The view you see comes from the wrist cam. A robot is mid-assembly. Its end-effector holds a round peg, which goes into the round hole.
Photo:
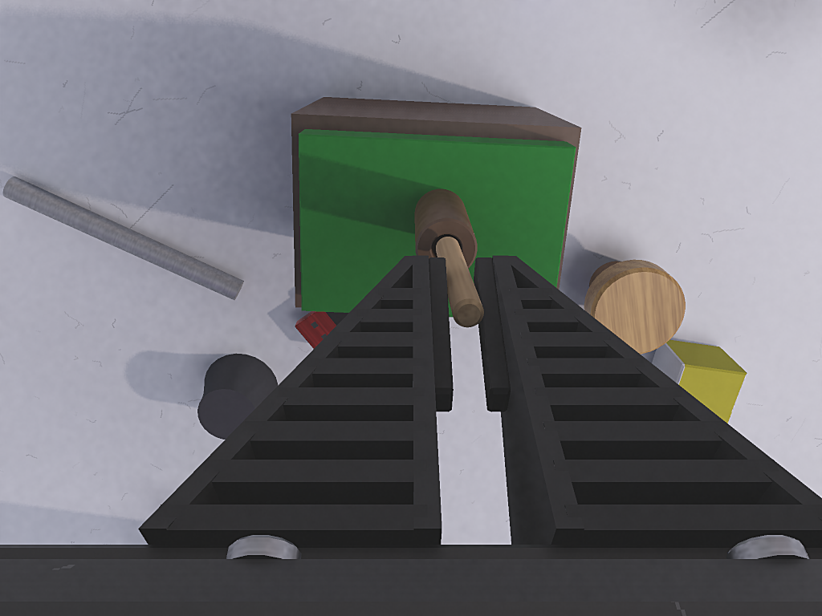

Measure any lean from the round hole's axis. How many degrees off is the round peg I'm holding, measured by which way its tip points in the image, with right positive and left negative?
-2.2°
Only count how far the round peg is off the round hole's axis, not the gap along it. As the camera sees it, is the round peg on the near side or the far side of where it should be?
the near side
